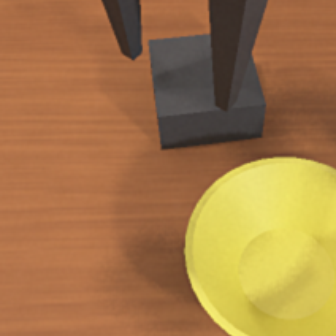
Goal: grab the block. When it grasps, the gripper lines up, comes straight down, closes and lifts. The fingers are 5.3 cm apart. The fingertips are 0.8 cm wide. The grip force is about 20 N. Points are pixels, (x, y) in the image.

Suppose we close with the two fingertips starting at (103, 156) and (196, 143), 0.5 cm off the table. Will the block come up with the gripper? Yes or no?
No
